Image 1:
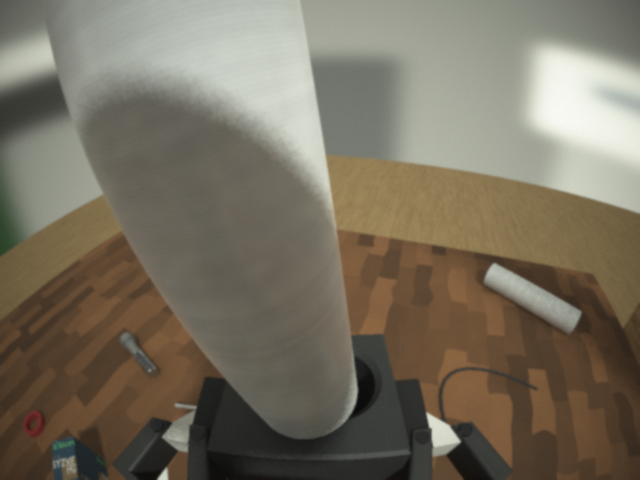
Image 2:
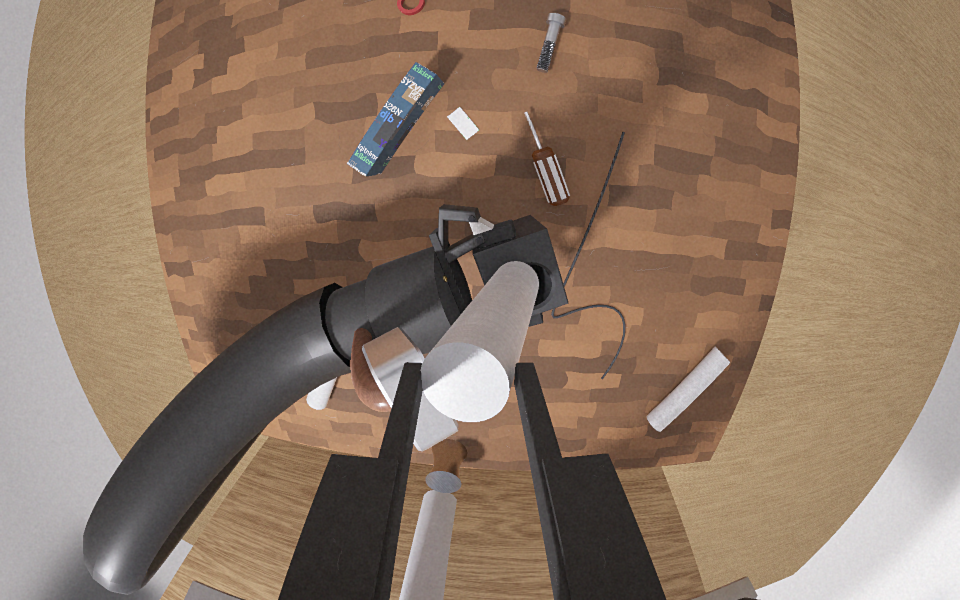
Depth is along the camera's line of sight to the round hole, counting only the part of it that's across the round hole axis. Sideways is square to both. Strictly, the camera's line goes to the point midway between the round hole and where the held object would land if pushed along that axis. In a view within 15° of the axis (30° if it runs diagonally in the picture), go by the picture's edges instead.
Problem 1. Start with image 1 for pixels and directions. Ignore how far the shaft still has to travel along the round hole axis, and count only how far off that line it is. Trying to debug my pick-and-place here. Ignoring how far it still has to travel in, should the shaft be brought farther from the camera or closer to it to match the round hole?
Farther
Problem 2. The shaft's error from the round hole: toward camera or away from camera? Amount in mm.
Toward camera, 8.5 mm.
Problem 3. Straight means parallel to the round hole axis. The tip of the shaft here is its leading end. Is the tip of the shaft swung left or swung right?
It's swung right.
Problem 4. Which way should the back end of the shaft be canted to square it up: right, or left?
It should be canted right.
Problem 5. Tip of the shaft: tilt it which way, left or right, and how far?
8.7° to the left
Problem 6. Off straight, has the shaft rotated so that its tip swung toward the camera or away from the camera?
Away from the camera
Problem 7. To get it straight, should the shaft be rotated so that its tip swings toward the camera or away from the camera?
Toward the camera
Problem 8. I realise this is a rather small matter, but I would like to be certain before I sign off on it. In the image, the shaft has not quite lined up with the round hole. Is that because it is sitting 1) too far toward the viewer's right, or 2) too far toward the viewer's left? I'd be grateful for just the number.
2
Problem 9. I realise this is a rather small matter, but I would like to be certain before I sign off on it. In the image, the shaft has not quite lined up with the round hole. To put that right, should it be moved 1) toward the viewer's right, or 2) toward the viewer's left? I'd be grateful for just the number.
1
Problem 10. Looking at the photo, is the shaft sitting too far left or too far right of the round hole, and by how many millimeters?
Too far left, 7.3 mm
